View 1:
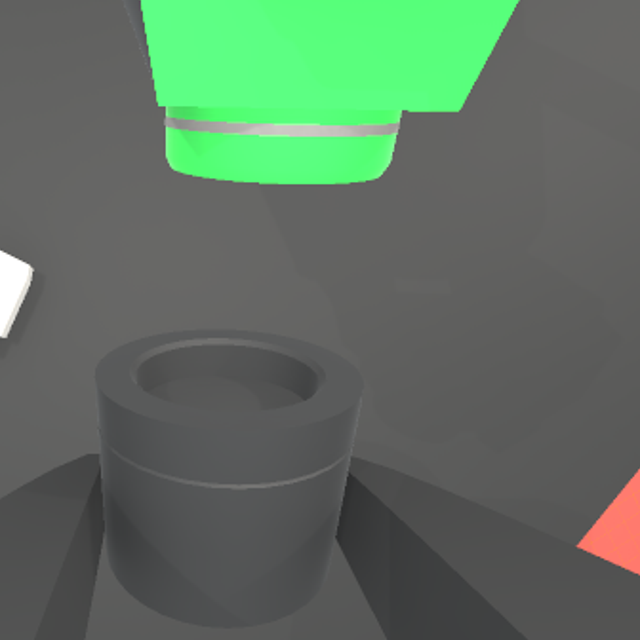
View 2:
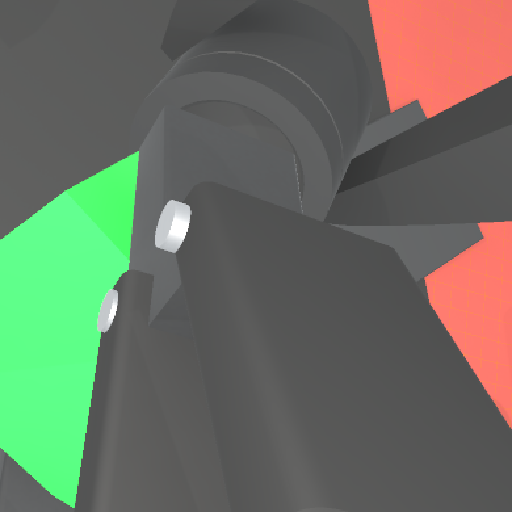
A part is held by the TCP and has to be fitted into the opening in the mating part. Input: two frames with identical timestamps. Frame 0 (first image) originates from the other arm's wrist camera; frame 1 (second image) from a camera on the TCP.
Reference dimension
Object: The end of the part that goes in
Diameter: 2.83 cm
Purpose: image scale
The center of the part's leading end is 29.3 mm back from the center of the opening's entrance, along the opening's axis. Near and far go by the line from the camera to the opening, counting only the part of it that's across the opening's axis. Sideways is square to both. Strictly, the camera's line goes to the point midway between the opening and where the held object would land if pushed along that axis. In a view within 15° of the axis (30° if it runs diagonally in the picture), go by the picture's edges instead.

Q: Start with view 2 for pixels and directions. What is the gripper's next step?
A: Tilt the part's back end 5 degrees further from the camera, pivoting on its leading end. Shift the part 3 mm to the right and 4 mm further from the camera. Then guide it straight in.
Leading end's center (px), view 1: (273, 168)
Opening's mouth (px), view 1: (226, 369)
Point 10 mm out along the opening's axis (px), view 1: (229, 307)
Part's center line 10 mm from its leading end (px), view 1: (283, 76)
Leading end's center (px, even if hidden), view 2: (165, 236)
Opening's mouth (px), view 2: (227, 172)
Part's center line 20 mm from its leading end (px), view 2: (122, 306)
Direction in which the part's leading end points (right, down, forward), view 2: [0.28, -0.59, 0.76]
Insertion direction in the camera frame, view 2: [0.33, -0.64, 0.70]
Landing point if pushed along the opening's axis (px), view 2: (223, 149)
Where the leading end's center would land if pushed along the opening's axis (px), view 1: (255, 375)
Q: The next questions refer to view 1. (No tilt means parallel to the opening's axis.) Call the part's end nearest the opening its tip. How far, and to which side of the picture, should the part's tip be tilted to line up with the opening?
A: 2° to the right
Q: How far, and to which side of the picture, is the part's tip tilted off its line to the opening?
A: 2° to the left
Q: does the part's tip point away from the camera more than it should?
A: yes
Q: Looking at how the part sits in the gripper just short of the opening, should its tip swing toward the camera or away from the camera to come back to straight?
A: Its tip should swing 5° toward the camera.
